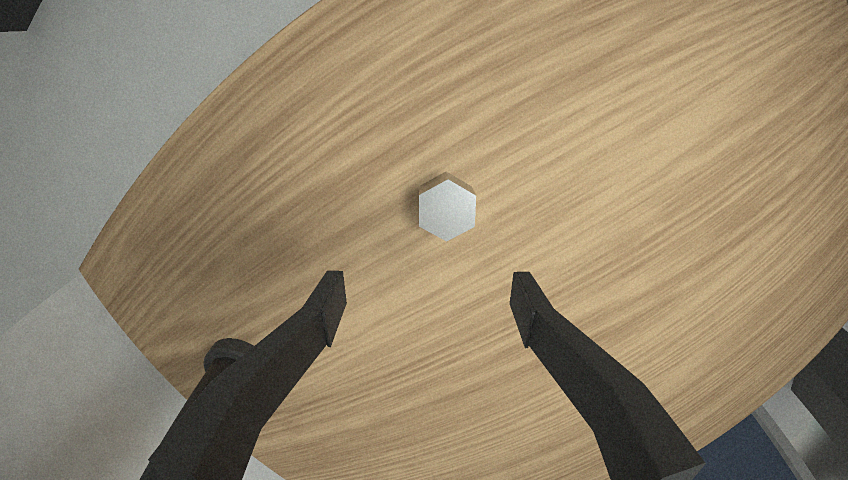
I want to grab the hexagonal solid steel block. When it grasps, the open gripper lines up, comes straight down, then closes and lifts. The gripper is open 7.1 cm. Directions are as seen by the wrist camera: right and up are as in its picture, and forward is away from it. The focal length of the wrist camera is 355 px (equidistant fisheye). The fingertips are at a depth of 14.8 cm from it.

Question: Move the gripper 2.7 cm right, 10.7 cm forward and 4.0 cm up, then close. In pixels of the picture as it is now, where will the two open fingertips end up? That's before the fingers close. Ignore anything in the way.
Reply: [414, 212] and [511, 213]

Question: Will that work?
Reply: Yes
